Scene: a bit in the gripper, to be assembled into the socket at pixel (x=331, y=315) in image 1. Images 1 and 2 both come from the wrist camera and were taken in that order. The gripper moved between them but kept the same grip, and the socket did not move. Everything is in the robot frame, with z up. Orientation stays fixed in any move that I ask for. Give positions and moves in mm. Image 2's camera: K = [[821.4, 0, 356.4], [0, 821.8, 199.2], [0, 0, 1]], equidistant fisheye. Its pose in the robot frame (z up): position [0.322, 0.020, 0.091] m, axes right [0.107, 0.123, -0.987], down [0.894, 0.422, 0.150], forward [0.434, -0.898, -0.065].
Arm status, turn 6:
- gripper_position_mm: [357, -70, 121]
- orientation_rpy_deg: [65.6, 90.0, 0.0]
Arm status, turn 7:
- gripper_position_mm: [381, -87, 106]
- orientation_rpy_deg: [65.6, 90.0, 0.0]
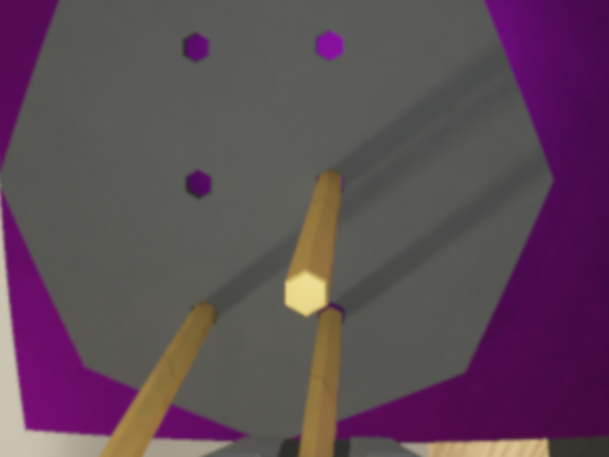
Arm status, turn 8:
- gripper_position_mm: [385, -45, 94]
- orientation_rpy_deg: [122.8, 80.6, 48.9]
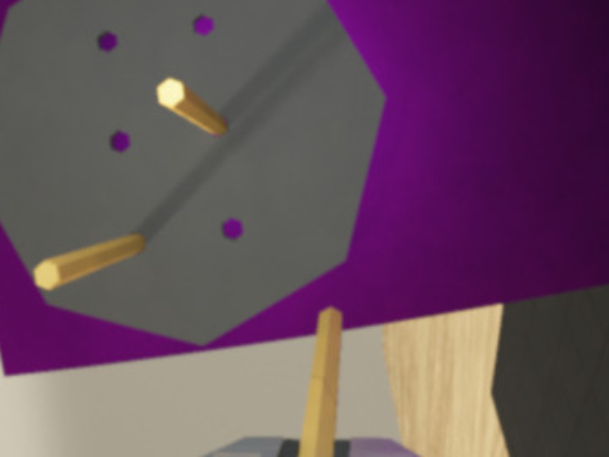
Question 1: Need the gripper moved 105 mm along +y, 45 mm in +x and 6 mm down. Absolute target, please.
[430, 60, 88]
